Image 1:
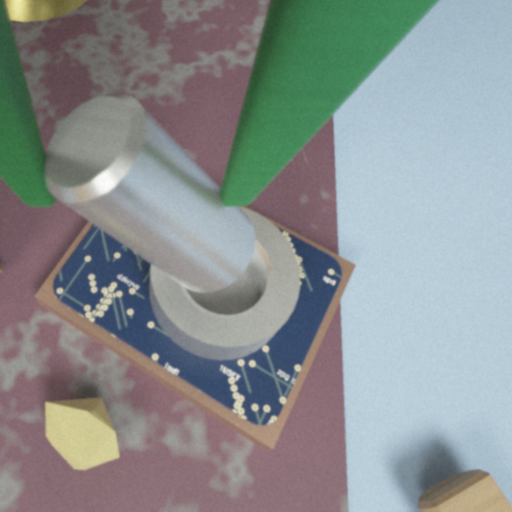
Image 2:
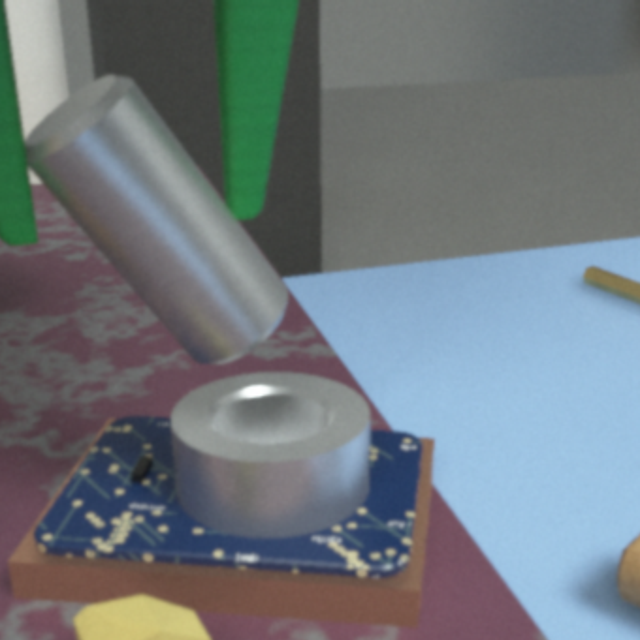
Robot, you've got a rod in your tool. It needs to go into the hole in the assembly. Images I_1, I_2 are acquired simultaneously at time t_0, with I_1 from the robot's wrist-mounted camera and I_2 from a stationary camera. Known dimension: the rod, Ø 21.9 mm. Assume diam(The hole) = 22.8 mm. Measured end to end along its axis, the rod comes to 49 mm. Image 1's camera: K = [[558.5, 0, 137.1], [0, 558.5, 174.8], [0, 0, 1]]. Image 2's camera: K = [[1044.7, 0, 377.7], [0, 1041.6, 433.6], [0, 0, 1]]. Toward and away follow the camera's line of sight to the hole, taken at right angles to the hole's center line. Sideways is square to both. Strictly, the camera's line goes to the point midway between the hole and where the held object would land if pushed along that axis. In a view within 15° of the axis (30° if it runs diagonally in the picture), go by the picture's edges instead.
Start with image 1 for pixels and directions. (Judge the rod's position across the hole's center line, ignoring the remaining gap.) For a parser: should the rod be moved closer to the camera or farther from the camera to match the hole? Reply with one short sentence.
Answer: It should be moved farther from the camera.

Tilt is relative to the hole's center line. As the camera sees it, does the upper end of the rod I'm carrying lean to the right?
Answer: No

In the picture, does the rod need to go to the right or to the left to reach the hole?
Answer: It needs to go to the right.

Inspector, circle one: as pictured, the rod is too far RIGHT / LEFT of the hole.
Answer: Left
